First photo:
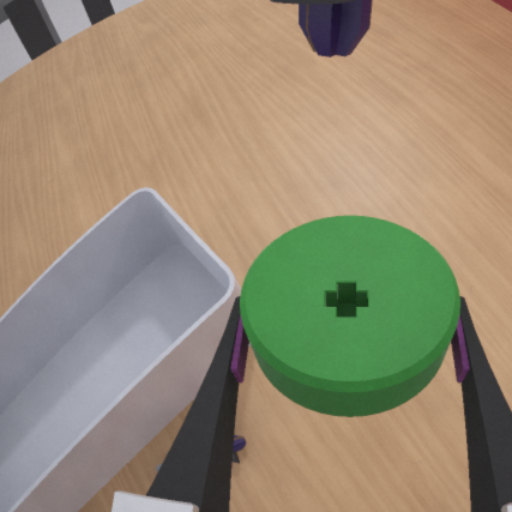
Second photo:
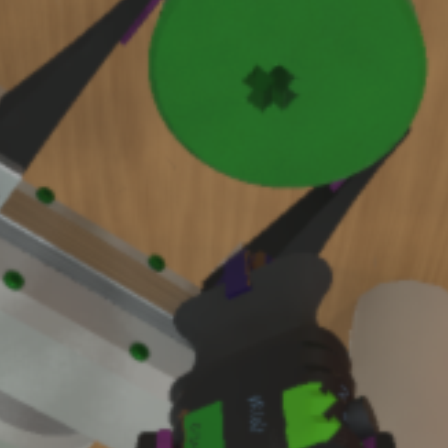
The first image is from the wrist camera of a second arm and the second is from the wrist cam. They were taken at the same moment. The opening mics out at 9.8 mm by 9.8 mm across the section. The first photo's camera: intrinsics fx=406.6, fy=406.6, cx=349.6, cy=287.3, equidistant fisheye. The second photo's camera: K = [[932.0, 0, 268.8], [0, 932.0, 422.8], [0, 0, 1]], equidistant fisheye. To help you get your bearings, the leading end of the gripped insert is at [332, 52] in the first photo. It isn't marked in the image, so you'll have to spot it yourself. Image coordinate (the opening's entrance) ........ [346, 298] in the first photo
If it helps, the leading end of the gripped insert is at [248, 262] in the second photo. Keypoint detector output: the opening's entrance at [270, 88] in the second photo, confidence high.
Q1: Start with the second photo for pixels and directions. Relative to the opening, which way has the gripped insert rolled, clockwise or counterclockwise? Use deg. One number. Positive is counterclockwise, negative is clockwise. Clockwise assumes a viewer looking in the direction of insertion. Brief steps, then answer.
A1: Across its tip, its midline runs from [233, 269] to [264, 255]
Matched to the opening, that would run from [238, 273] to [259, 251]
So it's rolled about 25° clockwise
Final answer: -25
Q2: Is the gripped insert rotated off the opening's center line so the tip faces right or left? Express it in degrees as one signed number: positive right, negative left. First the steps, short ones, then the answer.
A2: Tip at [248, 262]
30 mm back along its center line: [262, 415]
If it were straight, that would be at [237, 417]
The difference has a component of 24.9 px right
At about 8.49 px/mm, that's 24.9 / 8.49 = 2.9 mm
Its rear end leans asin(2.9 / 30) = 6° that way, so its tip points left
Final answer: -6
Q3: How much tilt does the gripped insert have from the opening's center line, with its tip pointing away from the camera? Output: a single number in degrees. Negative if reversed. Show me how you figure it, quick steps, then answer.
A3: If it were straight, the gripped insert would be seen about 38° from end-on
It's seen about 37° from end-on
Its rear end leans 38 - 37 = 1° closer to the camera, so its tip points farther from the camera
Final answer: 1
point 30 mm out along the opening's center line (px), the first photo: [345, 194]
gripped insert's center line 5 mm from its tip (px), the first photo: [334, 18]
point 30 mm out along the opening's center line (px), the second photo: [265, 170]
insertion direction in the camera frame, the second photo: [0.03, -0.73, 0.68]
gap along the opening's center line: 55.8 mm
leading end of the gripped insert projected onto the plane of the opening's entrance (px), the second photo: [262, 85]
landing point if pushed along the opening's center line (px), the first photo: [339, 300]
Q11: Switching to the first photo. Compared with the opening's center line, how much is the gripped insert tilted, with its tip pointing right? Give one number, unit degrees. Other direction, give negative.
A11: -4
